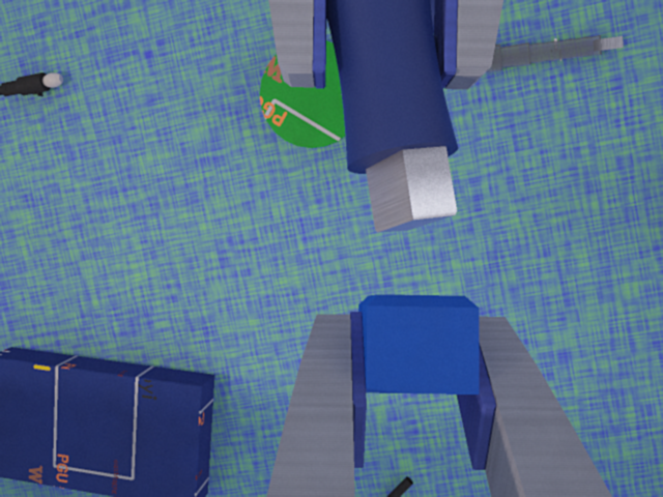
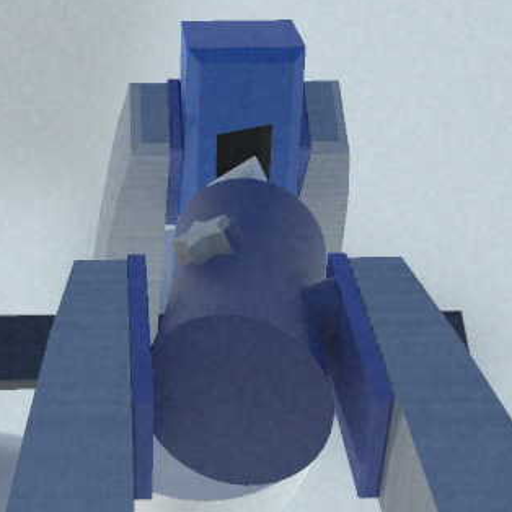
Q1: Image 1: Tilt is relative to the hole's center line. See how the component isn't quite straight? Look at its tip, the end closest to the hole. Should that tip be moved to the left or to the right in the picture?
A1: Left
